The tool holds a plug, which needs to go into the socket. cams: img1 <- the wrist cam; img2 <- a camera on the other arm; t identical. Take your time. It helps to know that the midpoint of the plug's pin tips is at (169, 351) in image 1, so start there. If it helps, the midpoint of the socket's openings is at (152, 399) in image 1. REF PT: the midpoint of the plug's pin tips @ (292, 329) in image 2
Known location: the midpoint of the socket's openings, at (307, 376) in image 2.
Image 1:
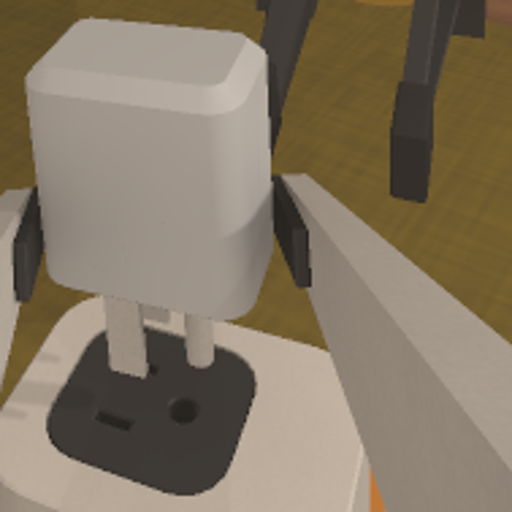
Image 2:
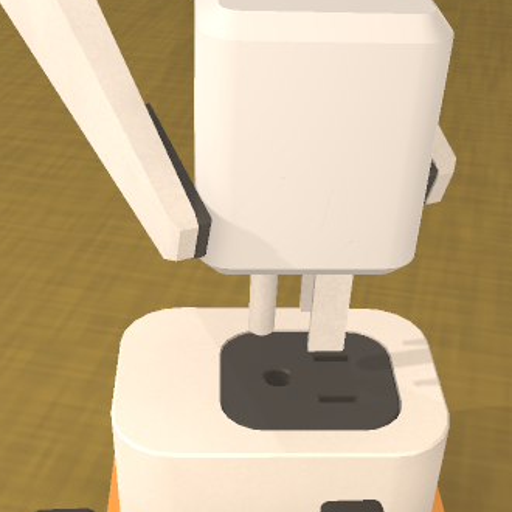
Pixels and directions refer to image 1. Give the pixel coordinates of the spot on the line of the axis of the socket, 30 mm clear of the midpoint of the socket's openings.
(142, 262)

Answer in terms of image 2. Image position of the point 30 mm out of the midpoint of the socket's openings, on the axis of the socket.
(319, 238)

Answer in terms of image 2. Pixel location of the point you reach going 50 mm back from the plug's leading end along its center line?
(316, 55)

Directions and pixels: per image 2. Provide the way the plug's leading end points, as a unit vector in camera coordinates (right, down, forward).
[-0.04, 0.75, 0.66]

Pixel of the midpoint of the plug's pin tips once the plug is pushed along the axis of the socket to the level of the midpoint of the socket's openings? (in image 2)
(289, 379)

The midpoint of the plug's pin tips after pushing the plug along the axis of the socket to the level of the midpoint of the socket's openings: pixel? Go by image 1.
(172, 402)

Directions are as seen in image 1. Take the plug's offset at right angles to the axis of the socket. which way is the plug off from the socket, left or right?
right

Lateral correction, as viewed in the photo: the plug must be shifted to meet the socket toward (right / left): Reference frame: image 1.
Left

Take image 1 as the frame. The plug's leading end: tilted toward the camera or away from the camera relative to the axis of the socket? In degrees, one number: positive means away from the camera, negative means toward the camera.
-1

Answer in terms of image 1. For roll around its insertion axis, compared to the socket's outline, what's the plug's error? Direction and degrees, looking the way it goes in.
Counterclockwise 2°

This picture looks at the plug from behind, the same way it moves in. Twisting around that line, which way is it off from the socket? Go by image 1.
Counterclockwise.

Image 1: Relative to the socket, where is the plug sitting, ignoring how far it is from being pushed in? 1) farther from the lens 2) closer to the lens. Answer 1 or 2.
2

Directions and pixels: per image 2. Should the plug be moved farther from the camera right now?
Yes

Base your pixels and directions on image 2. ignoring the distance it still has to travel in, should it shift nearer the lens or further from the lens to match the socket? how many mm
further from the lens, 1 mm

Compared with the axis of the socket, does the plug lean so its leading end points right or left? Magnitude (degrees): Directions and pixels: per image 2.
Left, 1 degree

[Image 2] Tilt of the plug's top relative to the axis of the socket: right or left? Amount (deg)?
Right, 1 degree
